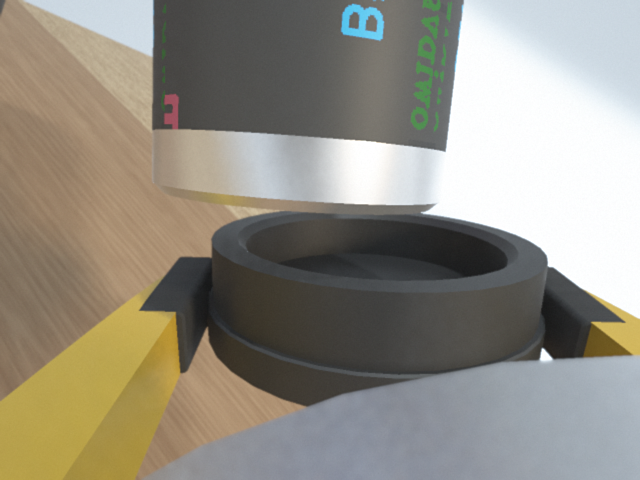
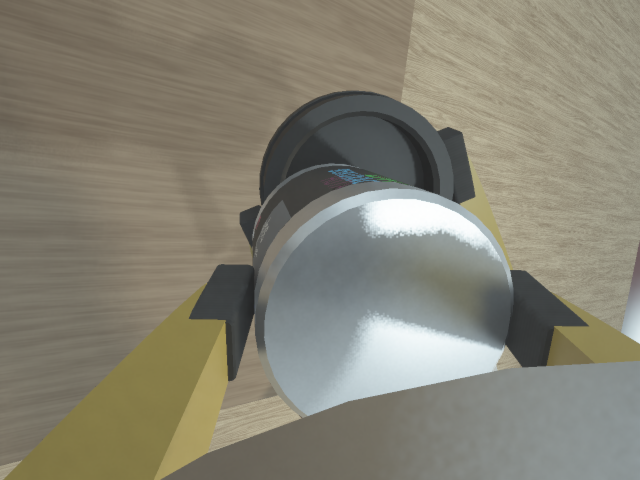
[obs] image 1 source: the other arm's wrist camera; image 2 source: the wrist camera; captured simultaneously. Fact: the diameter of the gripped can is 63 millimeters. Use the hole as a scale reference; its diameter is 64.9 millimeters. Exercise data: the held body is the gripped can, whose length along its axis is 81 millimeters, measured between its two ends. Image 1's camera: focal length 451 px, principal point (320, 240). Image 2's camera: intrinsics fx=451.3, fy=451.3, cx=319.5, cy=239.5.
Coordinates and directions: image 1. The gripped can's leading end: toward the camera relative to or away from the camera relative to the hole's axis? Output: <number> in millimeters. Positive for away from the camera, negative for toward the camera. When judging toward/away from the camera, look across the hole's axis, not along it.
-10.7
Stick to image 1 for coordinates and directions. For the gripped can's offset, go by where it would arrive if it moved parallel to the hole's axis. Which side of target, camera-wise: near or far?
Near.
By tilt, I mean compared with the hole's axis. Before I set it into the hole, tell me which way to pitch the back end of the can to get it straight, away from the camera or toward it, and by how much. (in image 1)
Toward the camera by 4°
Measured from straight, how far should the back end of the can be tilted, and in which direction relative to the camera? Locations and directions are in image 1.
4°, toward the camera
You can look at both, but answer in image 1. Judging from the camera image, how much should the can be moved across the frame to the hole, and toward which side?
18.6 mm toward the right
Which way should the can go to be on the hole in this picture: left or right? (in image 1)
right
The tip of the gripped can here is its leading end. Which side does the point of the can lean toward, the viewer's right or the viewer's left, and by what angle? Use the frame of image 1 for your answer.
The viewer's left, 2°
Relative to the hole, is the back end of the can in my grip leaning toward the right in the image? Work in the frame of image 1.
Yes
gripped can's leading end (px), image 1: (298, 197)
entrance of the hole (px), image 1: (373, 236)
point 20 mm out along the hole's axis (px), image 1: (378, 157)
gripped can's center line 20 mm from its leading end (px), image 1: (304, 107)
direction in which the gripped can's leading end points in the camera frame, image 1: [-0.07, 0.98, 0.17]
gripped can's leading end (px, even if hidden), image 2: (331, 242)
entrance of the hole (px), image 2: (361, 196)
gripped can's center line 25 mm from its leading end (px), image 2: (343, 259)
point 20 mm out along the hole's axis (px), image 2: (373, 208)
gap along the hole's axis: 11.0 mm
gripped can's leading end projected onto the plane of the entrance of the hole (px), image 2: (326, 234)
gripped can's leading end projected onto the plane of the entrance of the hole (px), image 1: (297, 243)
